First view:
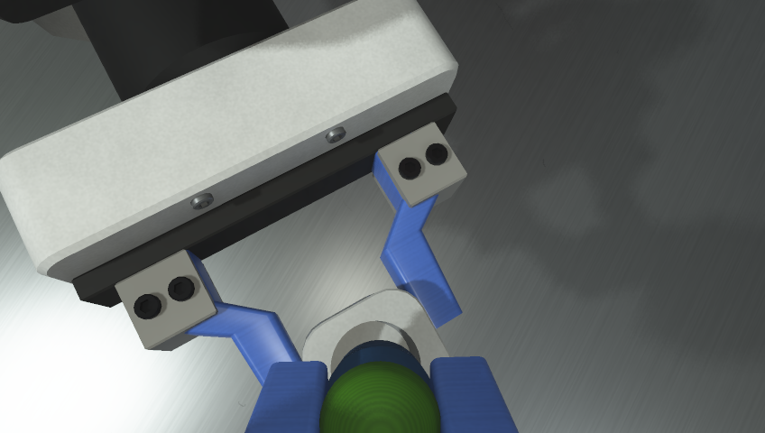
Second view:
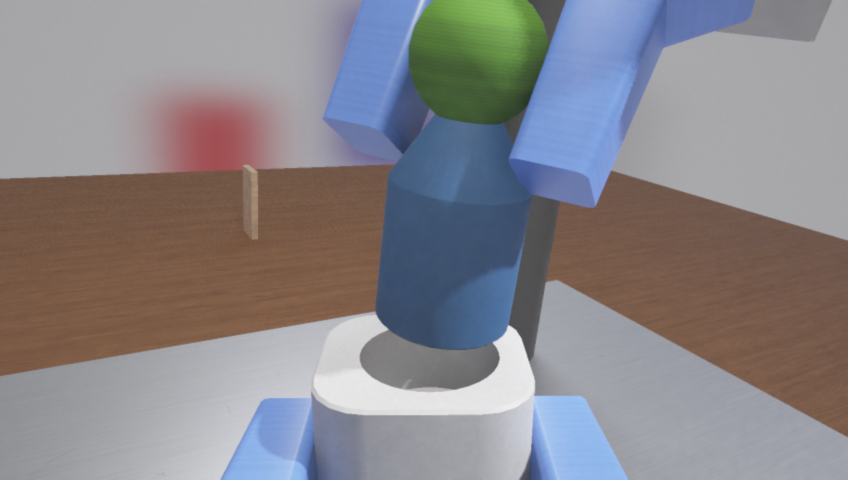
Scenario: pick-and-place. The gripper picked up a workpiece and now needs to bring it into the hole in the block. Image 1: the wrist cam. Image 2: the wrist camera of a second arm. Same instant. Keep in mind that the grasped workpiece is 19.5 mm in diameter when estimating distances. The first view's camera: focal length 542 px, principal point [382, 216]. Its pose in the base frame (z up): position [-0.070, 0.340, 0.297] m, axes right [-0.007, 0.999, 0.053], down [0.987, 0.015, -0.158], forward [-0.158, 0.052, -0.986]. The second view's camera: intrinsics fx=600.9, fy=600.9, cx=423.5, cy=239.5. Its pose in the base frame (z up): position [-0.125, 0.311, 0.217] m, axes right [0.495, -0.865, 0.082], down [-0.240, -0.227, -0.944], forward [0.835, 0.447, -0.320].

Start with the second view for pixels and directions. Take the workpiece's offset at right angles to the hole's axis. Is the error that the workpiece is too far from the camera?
Yes
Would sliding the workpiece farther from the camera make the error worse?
Yes
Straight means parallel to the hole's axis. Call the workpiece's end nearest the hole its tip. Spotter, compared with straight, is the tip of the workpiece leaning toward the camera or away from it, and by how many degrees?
Away from the camera, 2°
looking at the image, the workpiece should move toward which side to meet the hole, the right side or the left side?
the left side
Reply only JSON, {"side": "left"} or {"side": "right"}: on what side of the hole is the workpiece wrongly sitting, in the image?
{"side": "right"}
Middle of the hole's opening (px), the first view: [376, 367]
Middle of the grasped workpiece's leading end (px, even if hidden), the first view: [379, 387]
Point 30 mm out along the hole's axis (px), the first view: [398, 382]
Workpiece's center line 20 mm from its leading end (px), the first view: [379, 403]
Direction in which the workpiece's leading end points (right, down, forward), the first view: [-0.01, 0.17, 0.99]
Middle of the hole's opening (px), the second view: [429, 353]
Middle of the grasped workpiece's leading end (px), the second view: [441, 316]
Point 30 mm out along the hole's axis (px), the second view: [429, 145]
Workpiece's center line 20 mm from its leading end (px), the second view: [459, 185]
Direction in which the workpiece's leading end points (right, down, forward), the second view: [-0.12, 0.93, 0.35]
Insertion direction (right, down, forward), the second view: [0.00, 0.95, 0.31]
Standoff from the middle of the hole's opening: 4.3 mm
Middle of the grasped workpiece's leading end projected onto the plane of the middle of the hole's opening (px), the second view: [441, 343]
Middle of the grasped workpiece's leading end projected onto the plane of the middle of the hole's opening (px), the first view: [376, 384]
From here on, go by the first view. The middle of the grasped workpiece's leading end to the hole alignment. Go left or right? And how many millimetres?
0.1 mm left
